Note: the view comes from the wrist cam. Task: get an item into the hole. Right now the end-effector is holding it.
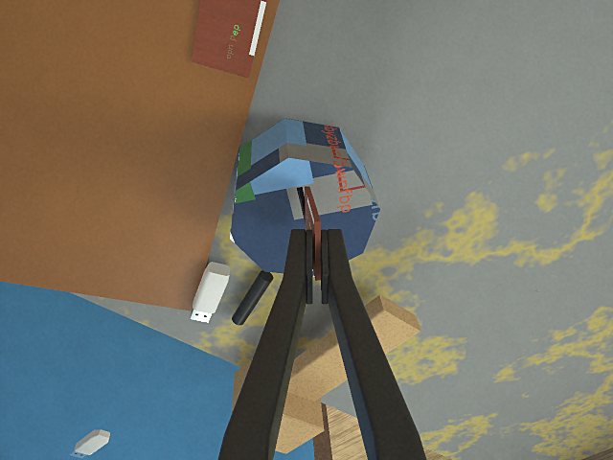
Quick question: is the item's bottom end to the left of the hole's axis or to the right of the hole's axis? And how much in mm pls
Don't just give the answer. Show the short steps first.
Leading end at (307,212), hole at (304,210)
Gap along the axis ≈ 6.3 mm
Pushed straight in, it lands at (306,204)
Its miss has a component of 2.5 px to the right
Scale that way ≈ 2.32 px/mm
Offset = 2.5 / 2.32 = 1.1 mm
Final answer: Right, 1.1 mm
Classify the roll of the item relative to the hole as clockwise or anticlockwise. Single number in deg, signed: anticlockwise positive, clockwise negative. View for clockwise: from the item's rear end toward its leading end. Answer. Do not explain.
-10
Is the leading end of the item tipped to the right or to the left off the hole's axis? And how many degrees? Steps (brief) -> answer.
Leading end at (307,212)
30 mm back along its center line: (317,249)
If it were straight, that would be at (314,262)
The difference has a component of 4.6 px to the right
At about 2.79 px/mm, that's 4.6 / 2.79 = 1.6 mm
Its rear end leans asin(1.6 / 30) = 3° that way, so its leading end points to the left
Final answer: Left, 3°
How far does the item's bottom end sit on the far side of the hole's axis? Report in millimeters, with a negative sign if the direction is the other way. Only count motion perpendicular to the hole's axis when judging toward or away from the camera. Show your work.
Leading end at (307,212), hole at (304,210)
Gap along the axis ≈ 6.3 mm
Pushed straight in, it lands at (306,204)
Its miss has a component of 5.8 px nearer to the camera
Scale that way ≈ 1.87 px/mm
Offset = 5.8 / 1.87 = 3.1 mm
Final answer: -3.1
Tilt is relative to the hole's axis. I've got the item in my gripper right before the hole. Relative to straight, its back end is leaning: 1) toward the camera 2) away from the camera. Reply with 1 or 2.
1
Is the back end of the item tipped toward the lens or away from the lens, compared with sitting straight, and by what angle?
Toward the lens, 11°
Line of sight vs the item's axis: 27°
